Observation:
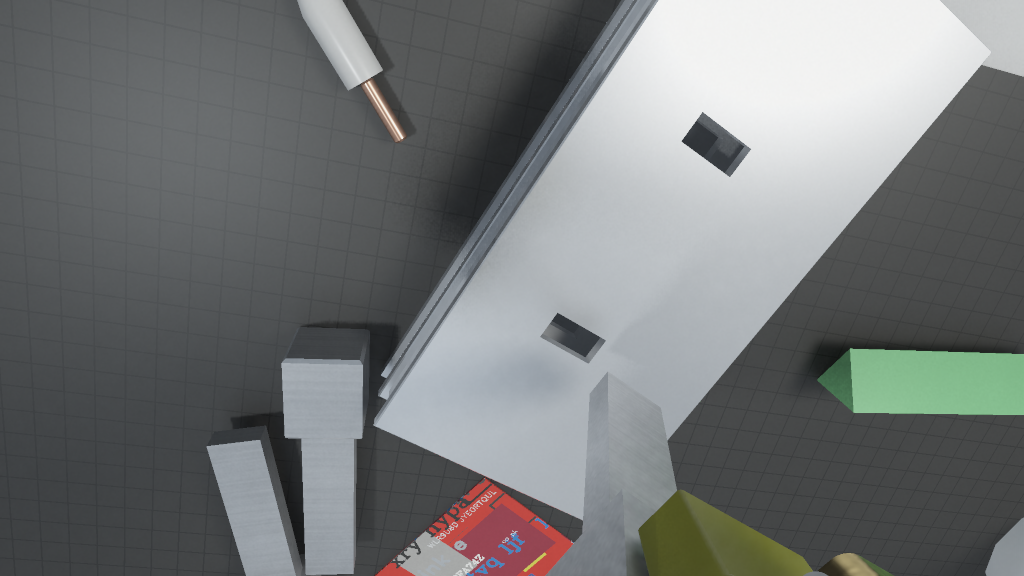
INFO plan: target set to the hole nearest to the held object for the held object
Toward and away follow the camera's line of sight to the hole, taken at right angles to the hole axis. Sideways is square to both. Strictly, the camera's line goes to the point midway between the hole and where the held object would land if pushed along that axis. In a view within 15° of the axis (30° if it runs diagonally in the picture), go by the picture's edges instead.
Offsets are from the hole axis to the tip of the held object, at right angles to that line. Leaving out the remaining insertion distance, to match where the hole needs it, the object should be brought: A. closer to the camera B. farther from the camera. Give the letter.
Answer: A

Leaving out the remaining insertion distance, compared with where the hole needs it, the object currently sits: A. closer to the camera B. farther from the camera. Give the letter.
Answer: B

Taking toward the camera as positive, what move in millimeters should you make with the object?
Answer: 9.3 mm

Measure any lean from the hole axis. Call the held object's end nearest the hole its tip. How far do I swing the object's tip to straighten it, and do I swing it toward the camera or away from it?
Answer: 13°, toward the camera

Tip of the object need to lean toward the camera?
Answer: Yes

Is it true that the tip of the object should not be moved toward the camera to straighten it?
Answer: No

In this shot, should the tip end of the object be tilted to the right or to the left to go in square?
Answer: It should be tilted to the left.

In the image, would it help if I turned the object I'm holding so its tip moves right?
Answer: No

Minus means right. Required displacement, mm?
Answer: 4.7 mm
